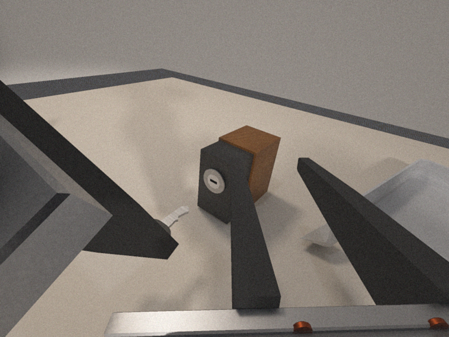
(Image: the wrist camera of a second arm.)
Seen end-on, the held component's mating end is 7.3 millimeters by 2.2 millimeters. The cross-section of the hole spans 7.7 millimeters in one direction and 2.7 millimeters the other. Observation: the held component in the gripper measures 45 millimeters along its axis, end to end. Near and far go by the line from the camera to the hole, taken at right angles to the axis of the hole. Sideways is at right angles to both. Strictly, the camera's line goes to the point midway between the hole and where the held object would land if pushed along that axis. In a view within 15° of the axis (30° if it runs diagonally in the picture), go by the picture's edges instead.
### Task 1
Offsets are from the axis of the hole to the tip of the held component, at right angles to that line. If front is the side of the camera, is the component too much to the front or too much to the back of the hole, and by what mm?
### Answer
Too much to the front, 6.3 mm.
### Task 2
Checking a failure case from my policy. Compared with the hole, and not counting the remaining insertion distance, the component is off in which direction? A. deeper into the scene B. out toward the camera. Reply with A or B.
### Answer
B
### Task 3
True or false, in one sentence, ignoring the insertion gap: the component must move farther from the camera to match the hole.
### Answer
True, it must move farther from the camera.
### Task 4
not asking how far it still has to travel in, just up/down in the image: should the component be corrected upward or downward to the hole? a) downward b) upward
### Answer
b
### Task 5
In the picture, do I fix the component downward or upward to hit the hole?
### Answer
Fix it upward in the picture.
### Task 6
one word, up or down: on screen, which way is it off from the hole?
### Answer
down
